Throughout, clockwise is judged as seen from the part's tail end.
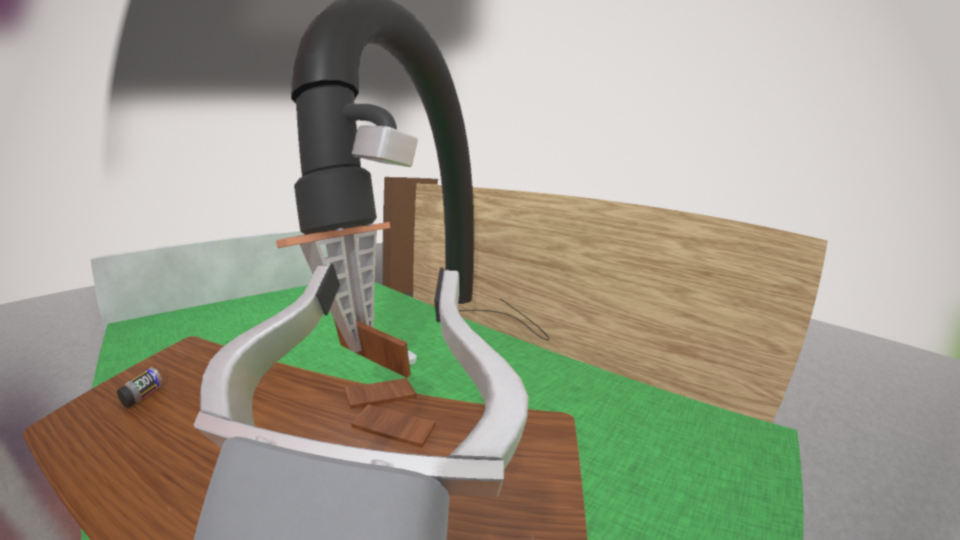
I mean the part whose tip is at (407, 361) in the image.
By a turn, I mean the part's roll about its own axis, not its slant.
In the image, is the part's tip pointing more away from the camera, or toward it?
Toward

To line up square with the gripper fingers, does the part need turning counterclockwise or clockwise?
Counterclockwise

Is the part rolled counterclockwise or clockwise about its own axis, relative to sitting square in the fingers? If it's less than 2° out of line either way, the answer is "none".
Clockwise
